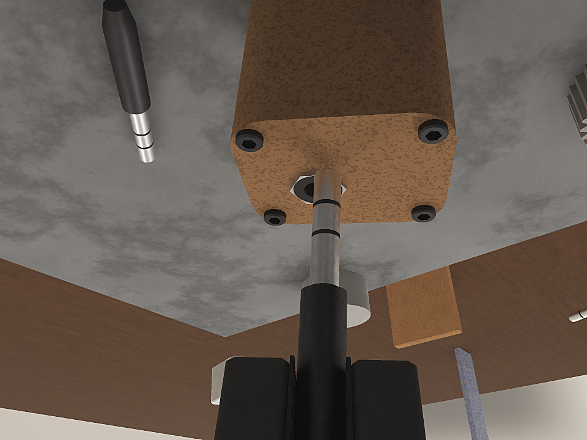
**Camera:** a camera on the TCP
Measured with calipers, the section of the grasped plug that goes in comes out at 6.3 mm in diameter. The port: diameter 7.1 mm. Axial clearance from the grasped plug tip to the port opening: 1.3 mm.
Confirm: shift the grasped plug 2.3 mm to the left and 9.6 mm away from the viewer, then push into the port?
No. Swing the grasped plug's tail end 3.9 deg toward the viewer, pivoting on its tip. Then make that move, and guide it straight in.
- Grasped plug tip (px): (327, 172)
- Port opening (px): (317, 190)
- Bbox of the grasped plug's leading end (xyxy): [318, 167, 337, 177]
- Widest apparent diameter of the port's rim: 28 px
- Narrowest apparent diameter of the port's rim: 16 px
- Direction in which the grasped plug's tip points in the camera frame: [0.06, -0.90, 0.44]
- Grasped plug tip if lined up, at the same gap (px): (317, 194)
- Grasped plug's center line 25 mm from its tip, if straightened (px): (324, 267)
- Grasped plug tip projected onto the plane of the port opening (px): (328, 168)
